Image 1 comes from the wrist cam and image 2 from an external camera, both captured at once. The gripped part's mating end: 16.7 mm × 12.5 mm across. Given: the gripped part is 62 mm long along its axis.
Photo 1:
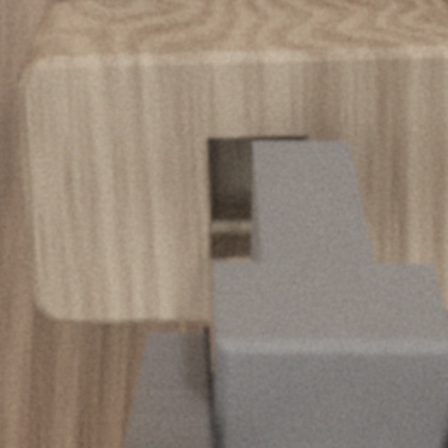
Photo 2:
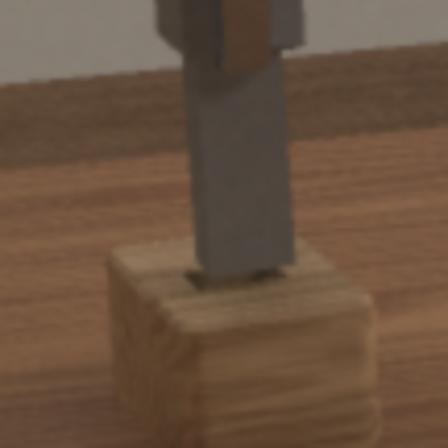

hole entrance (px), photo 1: [257, 199]
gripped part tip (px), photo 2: [245, 262]
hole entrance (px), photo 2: [233, 274]
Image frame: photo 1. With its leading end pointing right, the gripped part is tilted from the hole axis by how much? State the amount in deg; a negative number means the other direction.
0
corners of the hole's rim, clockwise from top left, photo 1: [207, 139], [306, 137], [307, 257], [210, 259]
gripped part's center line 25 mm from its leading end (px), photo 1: [310, 283]
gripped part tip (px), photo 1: [299, 200]
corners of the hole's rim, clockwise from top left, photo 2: [180, 272], [266, 260], [286, 277], [198, 289]
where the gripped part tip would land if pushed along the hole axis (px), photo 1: [298, 189]
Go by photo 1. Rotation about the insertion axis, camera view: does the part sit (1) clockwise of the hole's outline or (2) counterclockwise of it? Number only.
1
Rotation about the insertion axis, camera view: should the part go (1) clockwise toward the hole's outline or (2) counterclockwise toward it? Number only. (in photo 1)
2
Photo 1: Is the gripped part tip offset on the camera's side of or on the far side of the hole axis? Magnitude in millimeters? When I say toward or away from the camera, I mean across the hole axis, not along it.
1 mm to the camera's side
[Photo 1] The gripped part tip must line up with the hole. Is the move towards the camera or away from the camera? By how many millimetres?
1 mm away
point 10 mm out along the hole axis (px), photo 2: [230, 223]
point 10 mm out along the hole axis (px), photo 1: [259, 228]
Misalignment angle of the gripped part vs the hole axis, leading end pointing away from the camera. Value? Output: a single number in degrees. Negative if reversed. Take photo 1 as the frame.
-1
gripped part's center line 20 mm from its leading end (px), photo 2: [238, 160]
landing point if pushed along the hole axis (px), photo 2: [246, 280]
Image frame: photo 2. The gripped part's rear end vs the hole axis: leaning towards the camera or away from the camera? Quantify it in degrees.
1° towards
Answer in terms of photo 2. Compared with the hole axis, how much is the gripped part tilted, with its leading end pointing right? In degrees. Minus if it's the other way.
1
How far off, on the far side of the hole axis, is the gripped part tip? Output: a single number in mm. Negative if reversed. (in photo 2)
-5
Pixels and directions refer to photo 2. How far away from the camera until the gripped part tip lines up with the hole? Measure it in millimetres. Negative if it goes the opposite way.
5
